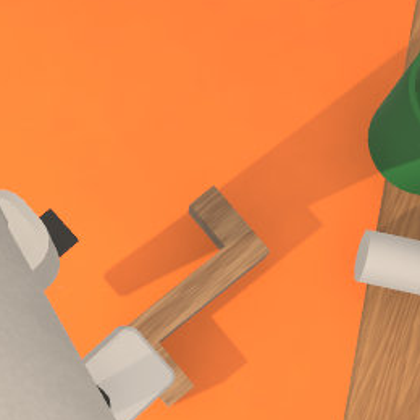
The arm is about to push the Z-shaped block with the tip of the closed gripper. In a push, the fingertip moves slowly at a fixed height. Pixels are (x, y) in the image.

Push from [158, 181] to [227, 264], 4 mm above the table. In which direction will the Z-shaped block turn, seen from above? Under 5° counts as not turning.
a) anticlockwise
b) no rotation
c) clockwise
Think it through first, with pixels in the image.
In the image, it goes mostly down.
The center of mass is at [191, 296].
The push's line passes right of the center of mass.
Pushing down, right of the center of mass, turns it clockwise.
Answer: c
